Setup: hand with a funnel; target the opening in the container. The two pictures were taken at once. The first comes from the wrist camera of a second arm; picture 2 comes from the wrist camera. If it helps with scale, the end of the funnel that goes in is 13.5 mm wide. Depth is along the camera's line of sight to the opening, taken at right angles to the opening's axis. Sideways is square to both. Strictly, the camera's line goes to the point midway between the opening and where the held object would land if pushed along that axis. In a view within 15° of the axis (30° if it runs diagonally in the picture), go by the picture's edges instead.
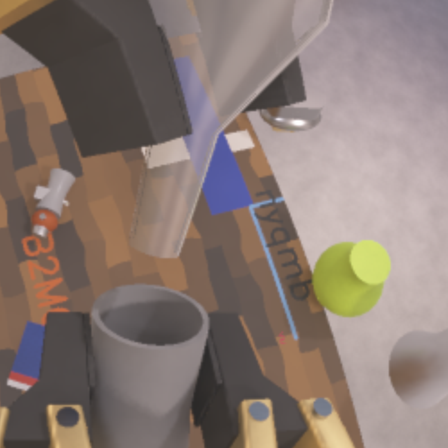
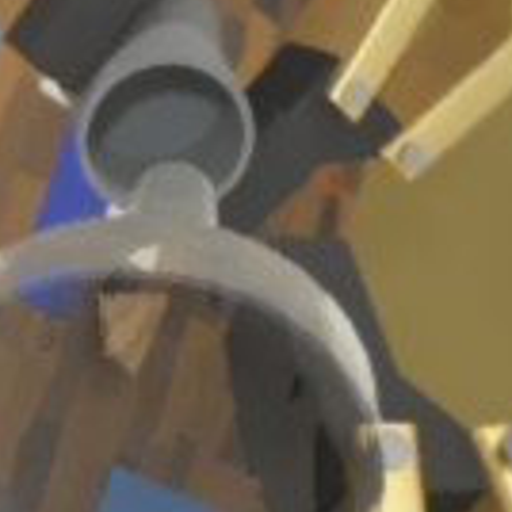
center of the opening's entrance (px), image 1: x=151, y=314
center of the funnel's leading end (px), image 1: x=153, y=247
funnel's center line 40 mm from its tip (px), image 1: x=200, y=57
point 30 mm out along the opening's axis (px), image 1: x=167, y=183
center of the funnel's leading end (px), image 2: x=174, y=199
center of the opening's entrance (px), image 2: x=166, y=139
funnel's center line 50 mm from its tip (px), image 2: x=144, y=412
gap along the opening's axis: 15.0 mm
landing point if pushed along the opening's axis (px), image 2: x=160, y=152
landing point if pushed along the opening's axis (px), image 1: x=145, y=309
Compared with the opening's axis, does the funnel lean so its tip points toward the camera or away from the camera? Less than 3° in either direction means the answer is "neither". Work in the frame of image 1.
toward
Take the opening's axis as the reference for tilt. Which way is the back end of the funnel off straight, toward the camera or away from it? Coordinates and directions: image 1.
Away from the camera, by 8°.
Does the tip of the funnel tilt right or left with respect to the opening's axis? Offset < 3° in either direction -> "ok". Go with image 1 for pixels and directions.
left
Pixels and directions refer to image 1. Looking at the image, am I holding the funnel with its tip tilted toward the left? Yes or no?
Yes
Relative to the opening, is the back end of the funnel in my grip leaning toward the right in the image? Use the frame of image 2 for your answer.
No
